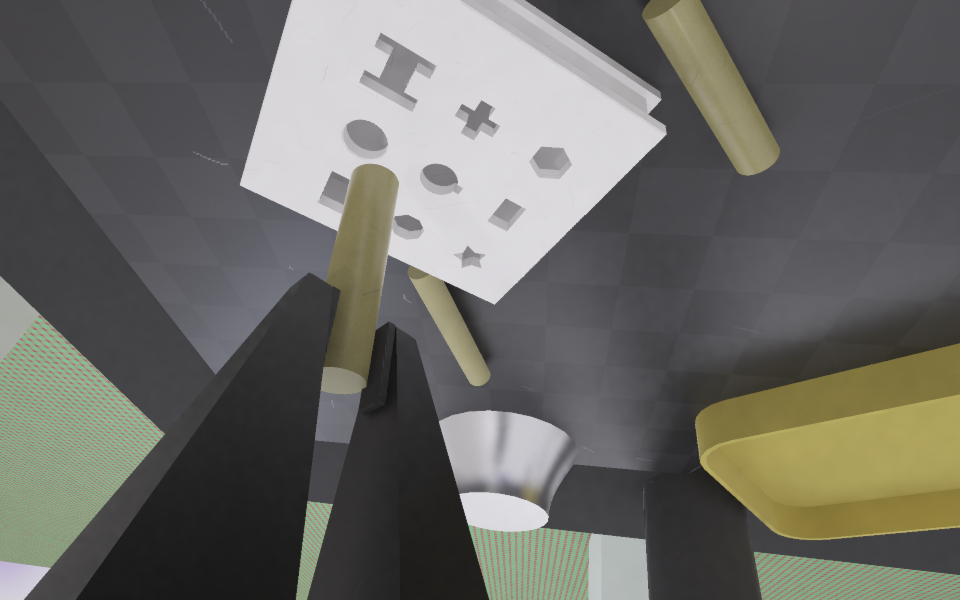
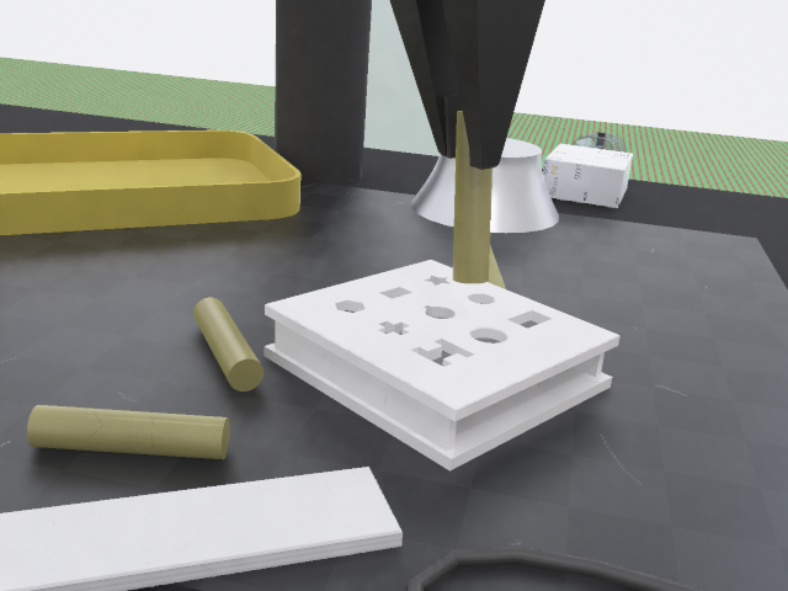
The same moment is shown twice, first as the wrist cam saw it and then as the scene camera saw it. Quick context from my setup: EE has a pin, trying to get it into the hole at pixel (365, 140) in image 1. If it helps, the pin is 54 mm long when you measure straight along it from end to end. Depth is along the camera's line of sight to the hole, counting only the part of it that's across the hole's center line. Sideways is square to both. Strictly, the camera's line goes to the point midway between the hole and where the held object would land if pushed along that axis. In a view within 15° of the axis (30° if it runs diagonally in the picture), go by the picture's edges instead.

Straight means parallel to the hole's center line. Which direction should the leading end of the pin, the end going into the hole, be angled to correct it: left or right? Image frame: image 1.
right
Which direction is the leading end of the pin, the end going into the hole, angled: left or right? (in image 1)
left
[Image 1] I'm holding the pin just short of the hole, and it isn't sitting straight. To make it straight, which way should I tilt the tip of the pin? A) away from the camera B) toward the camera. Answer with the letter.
A
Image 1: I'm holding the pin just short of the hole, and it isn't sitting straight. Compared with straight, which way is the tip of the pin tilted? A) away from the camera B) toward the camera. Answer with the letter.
B
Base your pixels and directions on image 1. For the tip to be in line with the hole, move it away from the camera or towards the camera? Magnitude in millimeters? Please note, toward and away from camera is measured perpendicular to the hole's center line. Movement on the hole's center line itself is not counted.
away, 5.1 mm
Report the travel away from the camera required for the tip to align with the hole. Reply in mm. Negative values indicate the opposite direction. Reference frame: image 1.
5.1
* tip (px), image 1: (374, 182)
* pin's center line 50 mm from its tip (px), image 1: (338, 363)
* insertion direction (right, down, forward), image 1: [0.13, -0.76, 0.64]
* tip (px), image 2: (470, 279)
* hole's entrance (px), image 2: (488, 334)
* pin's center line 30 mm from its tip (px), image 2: (473, 188)
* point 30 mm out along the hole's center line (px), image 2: (498, 250)
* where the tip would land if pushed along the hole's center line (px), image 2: (464, 332)
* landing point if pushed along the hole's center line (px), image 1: (392, 137)
